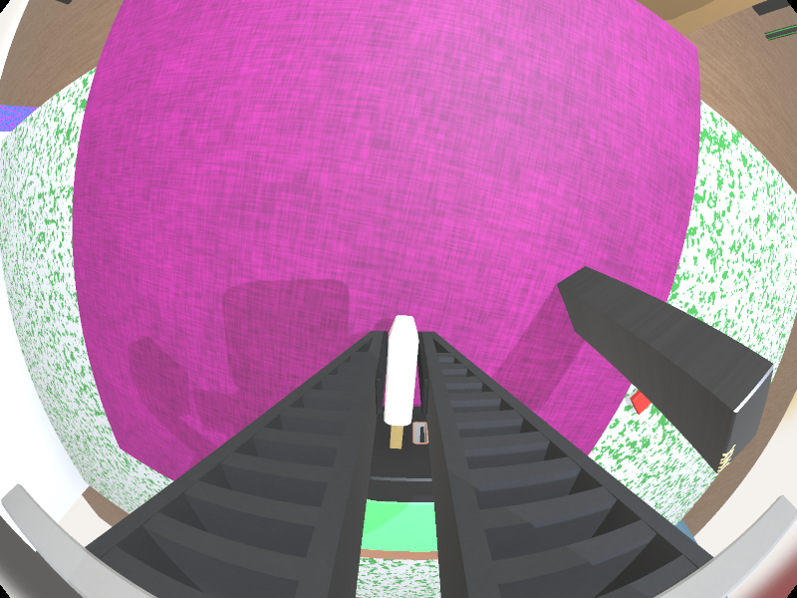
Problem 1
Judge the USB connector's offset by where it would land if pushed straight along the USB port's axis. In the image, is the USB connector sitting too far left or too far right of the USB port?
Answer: Left

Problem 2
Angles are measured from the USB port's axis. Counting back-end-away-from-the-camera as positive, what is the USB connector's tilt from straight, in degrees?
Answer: 8 degrees

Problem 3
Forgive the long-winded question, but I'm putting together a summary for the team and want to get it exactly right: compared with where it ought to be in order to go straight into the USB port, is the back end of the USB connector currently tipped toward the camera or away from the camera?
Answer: Away

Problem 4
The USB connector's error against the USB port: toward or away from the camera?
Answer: Toward

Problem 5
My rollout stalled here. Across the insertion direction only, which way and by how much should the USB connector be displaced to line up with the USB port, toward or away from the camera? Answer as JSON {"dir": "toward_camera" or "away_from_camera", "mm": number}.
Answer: {"dir": "away_from_camera", "mm": 6.1}

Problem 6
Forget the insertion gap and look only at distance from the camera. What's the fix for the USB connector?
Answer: Move it away from the camera.

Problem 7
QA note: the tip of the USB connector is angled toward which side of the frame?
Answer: Left

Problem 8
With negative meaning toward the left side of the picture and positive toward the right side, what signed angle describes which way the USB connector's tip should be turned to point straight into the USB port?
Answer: +3°
